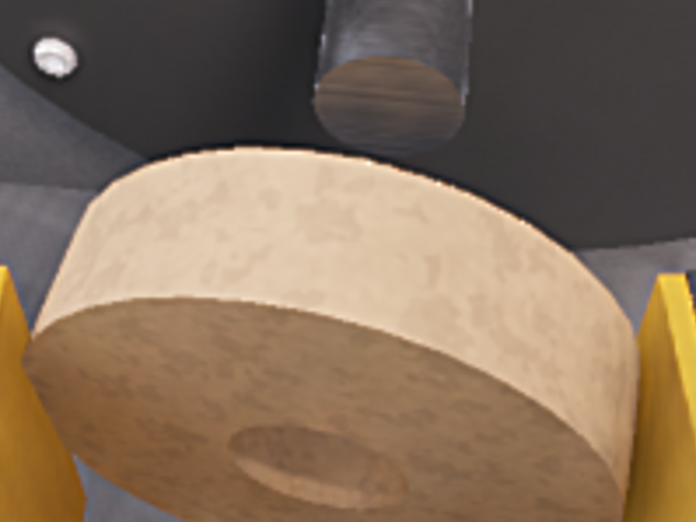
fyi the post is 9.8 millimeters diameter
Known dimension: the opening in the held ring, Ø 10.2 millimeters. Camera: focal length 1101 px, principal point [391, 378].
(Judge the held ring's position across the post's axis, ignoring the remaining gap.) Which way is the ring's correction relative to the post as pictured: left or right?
Right

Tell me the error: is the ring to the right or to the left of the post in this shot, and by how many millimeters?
To the left, 0.7 millimeters

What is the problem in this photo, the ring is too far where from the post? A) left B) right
A

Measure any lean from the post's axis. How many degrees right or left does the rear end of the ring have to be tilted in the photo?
8° right.

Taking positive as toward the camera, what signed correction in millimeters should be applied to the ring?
+1.1 mm

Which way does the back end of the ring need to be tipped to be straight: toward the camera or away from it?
The back end needs to be tipped away from the camera.
